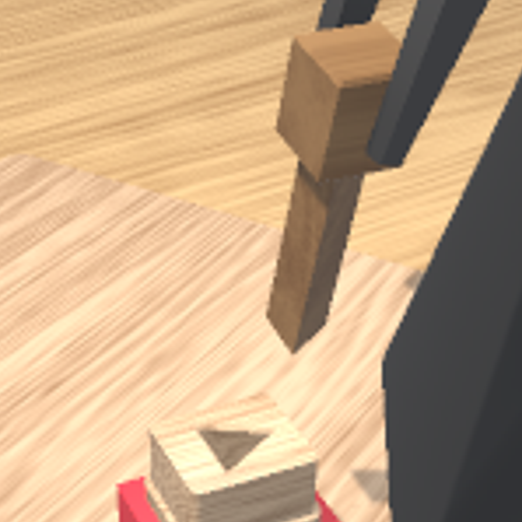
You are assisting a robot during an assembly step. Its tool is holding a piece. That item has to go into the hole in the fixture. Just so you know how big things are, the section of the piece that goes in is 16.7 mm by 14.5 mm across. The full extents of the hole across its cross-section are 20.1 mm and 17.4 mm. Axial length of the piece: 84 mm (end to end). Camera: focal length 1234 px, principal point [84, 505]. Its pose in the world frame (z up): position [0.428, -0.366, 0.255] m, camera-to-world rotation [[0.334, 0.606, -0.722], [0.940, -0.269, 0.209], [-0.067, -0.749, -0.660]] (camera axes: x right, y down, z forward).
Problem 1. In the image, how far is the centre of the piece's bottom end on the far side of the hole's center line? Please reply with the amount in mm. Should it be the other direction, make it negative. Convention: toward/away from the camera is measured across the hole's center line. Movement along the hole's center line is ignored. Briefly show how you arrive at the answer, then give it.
Tip at [294, 334], hole at [231, 441]
Gap along the axis ≈ 12.3 mm
Pushed straight in, it lands at [292, 371]
Its miss has a component of 71.2 px to the far side
Scale that way ≈ 2.21 px/mm
Offset = 71.2 / 2.21 = 32.2 mm
So: 32.2
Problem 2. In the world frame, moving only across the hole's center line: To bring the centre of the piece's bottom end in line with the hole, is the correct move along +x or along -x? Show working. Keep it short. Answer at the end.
Move right ≈ -15.6 mm, along [0.45, 0.89, 0.00]
Move to the far side ≈ -32.2 mm, along [-0.89, 0.45, 0.00]
x: -15.6 × 0.45 + -32.2 × -0.89 = 21.6 mm
So: +x
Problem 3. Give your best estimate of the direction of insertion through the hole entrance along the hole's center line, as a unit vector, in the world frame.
[0.00, 0.00, -1.00]
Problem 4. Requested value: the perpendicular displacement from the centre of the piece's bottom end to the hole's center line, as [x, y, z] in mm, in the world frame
[21.7, -28.5, 0.0]
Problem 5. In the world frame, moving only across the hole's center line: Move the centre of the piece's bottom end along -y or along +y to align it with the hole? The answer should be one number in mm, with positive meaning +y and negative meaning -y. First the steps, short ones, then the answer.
Move right ≈ -15.6 mm, along [0.45, 0.89, 0.00]
Move to the far side ≈ -32.2 mm, along [-0.89, 0.45, 0.00]
y: -15.6 × 0.89 + -32.2 × 0.45 = -28.4 mm
So: -28.4
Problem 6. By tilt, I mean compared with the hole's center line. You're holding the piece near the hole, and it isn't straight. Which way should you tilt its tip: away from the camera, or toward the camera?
toward
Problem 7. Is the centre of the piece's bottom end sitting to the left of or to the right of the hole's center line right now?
right
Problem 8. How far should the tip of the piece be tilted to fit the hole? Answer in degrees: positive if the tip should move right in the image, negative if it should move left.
+8°
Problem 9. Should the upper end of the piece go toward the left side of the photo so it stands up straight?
Yes
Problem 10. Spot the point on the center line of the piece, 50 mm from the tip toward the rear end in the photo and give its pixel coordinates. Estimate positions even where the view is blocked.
[330, 181]
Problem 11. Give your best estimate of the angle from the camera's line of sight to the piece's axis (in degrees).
50°
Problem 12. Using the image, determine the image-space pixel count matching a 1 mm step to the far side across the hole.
2.4
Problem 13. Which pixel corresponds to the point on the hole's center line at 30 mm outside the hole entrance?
[233, 346]
